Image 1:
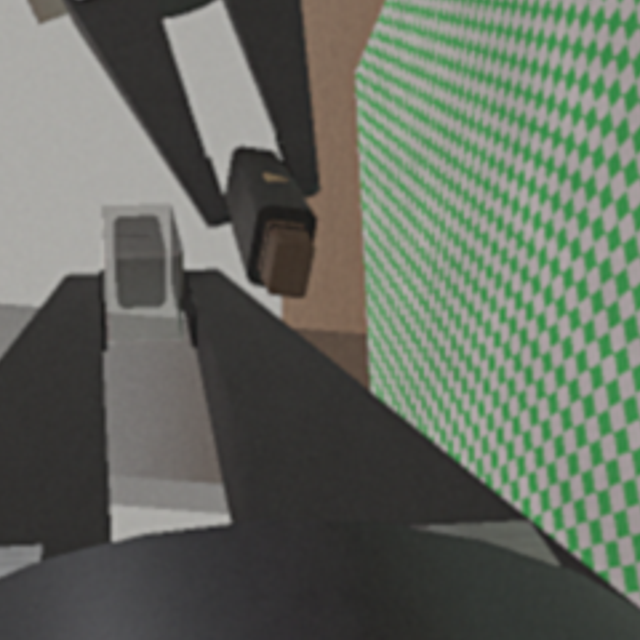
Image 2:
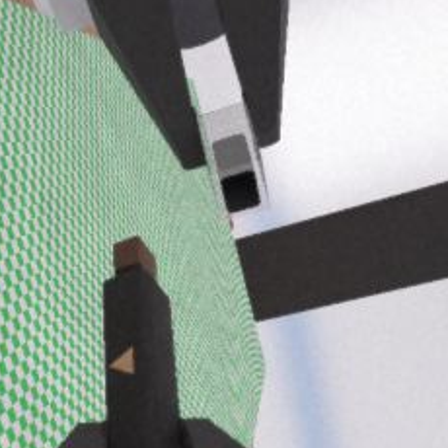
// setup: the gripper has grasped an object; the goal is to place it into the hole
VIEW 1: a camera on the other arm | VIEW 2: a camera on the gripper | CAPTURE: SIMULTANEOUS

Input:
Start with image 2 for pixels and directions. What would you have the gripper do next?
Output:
Swing the object's tail end 3.4° right and 4.6° towards the camera, pivoting on its tip. Twist it 8.6° clockwise, as seen from its tail end. Shift the object 32.5 mm right and 11.5 mm towards the camera. Then slide it straight in.
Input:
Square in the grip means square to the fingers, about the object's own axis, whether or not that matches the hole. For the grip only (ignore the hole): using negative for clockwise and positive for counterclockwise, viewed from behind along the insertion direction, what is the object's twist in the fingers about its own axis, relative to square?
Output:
26.6°
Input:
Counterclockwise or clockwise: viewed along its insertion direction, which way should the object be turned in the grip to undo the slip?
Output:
It should be turned clockwise in the grip.
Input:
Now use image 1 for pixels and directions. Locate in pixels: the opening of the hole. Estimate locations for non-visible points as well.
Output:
(136,246)
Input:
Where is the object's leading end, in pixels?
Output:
(291,270)
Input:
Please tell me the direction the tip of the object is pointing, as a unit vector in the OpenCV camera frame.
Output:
[-0.01, 0.31, -0.95]
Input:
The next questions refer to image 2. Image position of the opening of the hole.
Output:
(240,192)
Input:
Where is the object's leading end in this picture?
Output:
(134,251)
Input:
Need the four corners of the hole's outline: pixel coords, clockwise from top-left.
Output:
(219,179), (254,168), (261,205), (228,214)
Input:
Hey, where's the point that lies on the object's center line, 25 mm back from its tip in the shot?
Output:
(138,323)
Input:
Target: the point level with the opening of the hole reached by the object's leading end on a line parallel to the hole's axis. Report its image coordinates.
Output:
(133,244)
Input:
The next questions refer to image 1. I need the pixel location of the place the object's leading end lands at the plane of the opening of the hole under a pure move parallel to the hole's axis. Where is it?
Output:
(294,275)
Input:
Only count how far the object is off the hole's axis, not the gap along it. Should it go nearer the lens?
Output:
Yes
